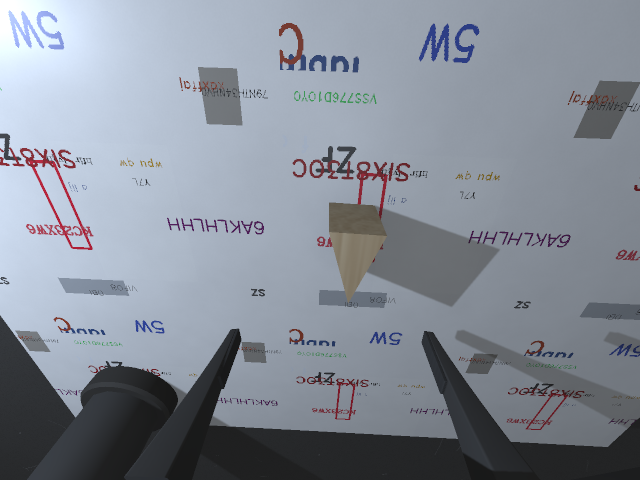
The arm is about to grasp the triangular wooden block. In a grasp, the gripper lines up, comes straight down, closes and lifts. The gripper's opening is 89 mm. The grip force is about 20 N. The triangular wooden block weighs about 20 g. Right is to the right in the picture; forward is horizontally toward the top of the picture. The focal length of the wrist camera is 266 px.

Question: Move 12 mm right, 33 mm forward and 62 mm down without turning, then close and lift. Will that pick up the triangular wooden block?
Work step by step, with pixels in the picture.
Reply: Open fingertips: (280, 221) and (421, 220)
Their height above the table: 15 mm
Way in: clear.
The fingers overlap it by 29 mm from their tips.
Width at the pads: 29 mm
Once gripped, the pads press on it about 20° from head-on.
Weight: about 20 g
Center of mass: (351, 240), 10 mm horizontally from the middle of where it's gripped
The pads can hold that.
Answer: Yes

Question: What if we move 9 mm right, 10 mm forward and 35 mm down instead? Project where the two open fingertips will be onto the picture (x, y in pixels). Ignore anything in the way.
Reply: (270, 276) and (422, 277)
